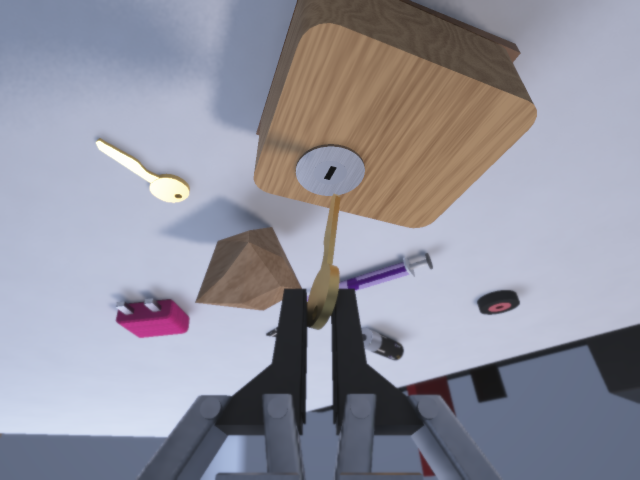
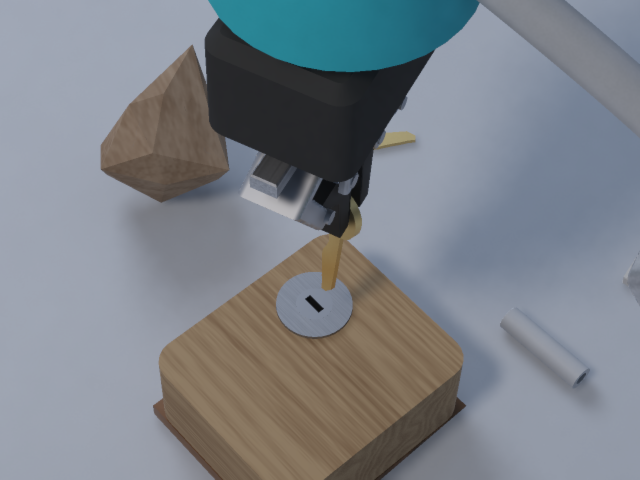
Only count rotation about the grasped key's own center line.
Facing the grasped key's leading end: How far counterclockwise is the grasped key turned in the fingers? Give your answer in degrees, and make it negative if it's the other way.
21
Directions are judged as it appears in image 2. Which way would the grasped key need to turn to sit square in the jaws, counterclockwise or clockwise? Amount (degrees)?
21° counterclockwise
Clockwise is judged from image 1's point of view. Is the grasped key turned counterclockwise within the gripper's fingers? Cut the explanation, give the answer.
No
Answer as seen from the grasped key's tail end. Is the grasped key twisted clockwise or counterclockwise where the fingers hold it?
Clockwise
